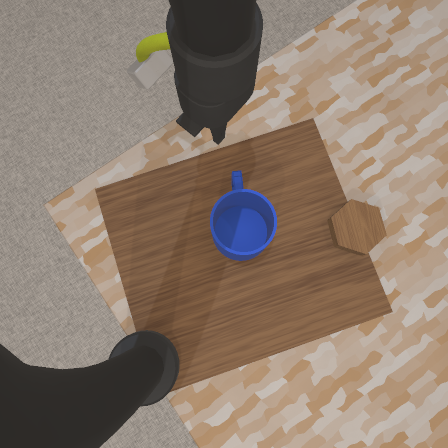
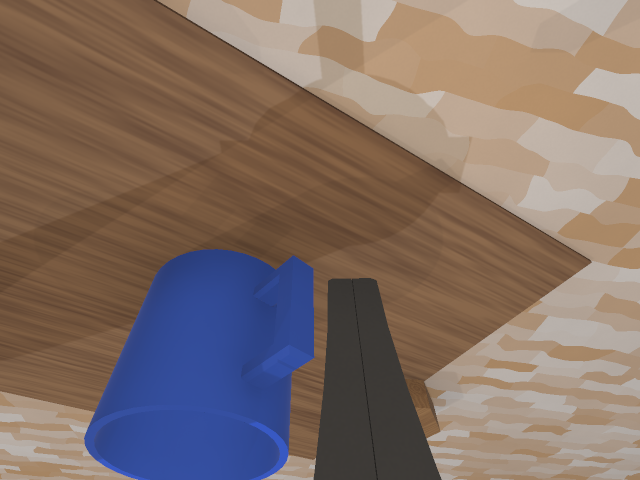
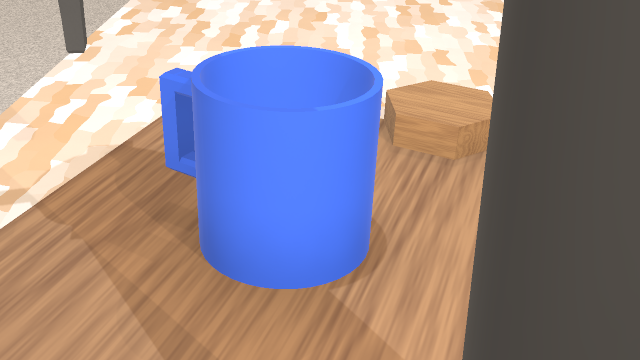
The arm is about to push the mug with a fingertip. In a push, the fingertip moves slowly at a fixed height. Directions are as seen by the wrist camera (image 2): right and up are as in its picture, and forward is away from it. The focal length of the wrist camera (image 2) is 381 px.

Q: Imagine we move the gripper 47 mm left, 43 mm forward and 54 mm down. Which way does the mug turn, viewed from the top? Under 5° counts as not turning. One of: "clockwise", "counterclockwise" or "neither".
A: neither

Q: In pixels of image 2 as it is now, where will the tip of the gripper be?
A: [219, 413]
